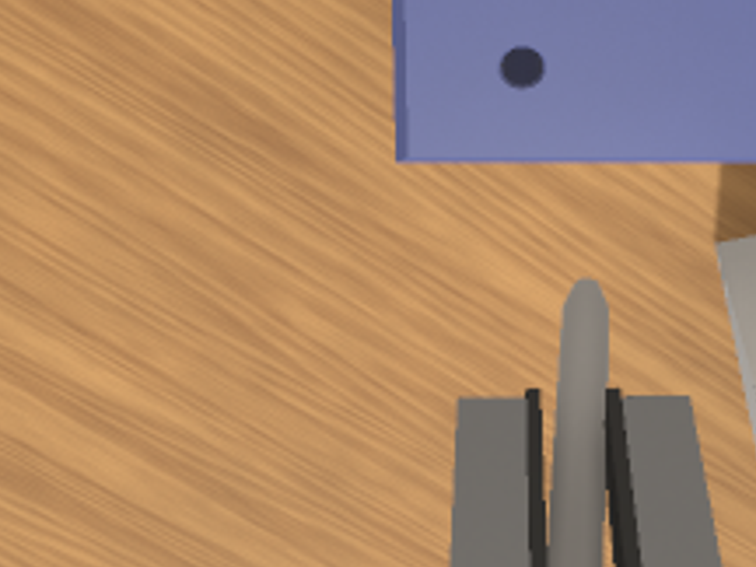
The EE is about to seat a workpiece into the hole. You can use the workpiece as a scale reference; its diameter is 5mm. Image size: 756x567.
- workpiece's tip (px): (587,286)
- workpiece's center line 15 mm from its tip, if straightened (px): (598,390)
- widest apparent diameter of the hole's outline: 42 px
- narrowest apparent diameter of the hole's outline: 38 px
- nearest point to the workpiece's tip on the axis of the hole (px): (530,248)
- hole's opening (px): (522,67)
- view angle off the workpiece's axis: 53°
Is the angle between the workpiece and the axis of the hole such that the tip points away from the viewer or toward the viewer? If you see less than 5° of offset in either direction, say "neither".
toward
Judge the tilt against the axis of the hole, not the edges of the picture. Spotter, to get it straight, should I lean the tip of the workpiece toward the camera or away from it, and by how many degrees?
Away from the camera, 14°
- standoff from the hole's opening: 4.0 cm
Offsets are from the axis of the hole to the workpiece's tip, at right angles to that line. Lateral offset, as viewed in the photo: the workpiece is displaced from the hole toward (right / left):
Right
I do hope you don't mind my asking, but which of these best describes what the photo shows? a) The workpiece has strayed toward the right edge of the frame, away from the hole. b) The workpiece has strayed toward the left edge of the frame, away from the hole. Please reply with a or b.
a
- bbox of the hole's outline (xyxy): [501, 48, 543, 86]
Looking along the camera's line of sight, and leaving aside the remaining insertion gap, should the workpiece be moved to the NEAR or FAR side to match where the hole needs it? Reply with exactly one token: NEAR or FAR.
NEAR
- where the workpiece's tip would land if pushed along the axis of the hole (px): (565,98)
